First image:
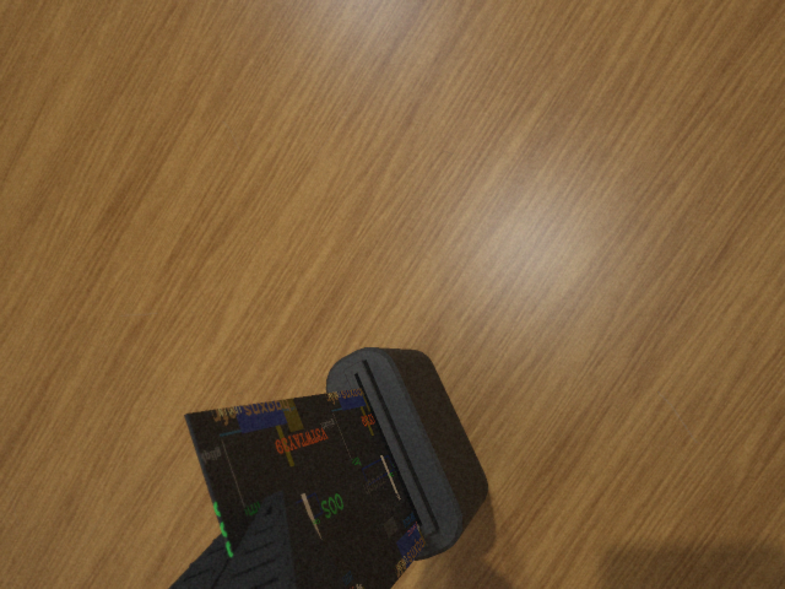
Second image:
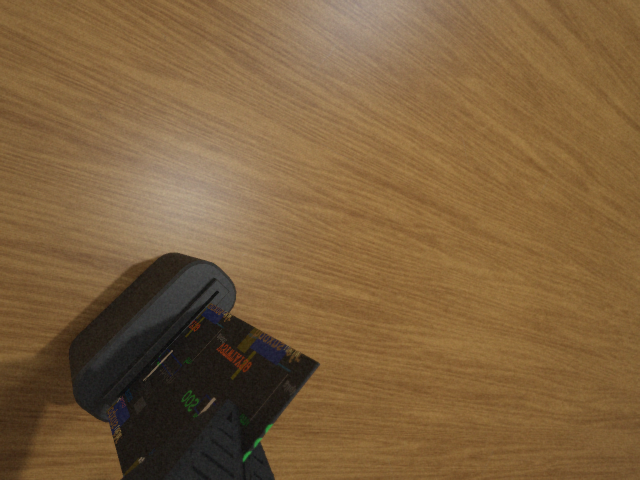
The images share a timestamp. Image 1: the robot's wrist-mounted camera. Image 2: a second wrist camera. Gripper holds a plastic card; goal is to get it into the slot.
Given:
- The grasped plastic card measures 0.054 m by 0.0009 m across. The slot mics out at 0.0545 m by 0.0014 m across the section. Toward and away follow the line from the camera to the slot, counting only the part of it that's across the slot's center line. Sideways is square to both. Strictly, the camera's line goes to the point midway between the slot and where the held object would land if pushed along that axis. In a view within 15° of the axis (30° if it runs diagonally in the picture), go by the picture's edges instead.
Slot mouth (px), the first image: [386, 446]
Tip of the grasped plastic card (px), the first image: [391, 464]
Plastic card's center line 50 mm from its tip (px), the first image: [322, 503]
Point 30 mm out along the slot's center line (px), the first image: [350, 463]
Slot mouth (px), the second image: [170, 341]
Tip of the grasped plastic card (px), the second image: [162, 354]
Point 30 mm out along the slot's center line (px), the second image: [190, 362]
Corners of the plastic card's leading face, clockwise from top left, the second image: [208, 305], [209, 306], [111, 409], [109, 408]
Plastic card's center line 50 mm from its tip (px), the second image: [198, 401]
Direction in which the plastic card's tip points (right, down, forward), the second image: [-0.52, -0.04, 0.85]
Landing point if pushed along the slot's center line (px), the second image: [160, 353]
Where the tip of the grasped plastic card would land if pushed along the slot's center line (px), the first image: [394, 462]

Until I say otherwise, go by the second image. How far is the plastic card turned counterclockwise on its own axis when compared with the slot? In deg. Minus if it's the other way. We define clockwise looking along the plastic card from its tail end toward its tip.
-1

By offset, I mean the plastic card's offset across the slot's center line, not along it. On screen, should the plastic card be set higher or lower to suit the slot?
higher
